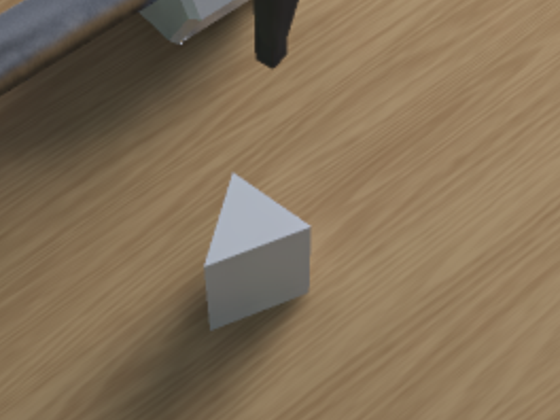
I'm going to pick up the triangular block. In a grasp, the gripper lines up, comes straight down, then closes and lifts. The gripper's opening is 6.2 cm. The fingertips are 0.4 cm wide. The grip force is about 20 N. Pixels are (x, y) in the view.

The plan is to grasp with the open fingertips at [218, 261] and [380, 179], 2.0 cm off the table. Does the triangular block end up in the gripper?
No.
